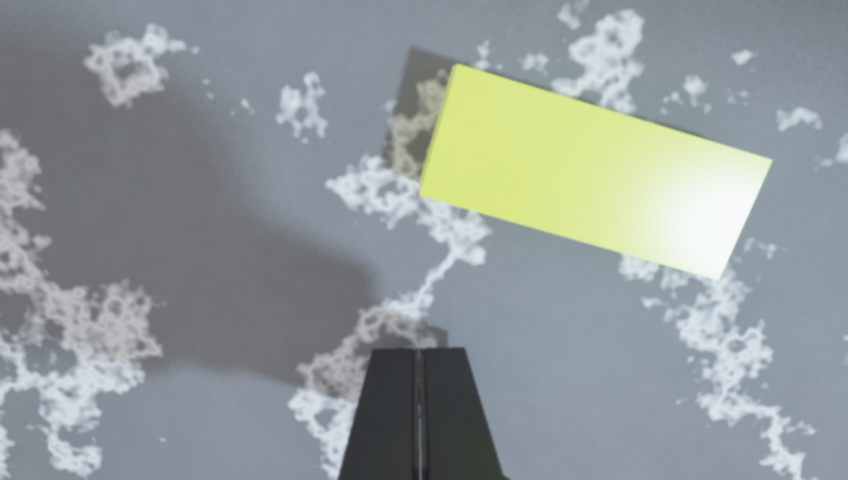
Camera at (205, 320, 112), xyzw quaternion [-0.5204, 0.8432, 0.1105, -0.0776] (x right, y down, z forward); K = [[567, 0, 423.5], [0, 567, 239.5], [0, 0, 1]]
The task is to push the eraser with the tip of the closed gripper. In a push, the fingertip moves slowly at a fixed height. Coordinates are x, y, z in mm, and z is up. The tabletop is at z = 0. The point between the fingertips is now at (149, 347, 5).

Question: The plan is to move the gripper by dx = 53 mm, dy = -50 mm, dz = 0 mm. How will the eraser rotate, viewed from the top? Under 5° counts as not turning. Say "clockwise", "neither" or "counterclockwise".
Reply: clockwise

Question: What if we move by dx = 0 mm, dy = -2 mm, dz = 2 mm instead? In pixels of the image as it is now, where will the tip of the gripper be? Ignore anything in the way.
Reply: (428, 386)

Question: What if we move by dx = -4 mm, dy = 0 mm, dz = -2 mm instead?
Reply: (427, 396)
